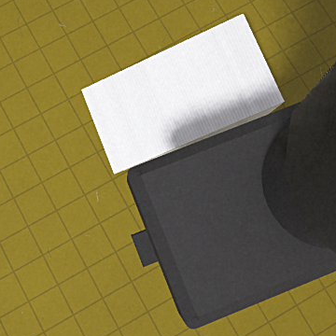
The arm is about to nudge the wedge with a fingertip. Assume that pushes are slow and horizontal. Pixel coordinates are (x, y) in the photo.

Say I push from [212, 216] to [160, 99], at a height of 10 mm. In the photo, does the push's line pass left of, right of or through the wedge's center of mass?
Left of it

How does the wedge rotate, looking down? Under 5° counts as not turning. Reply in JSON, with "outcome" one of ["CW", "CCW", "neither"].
{"outcome": "CW"}
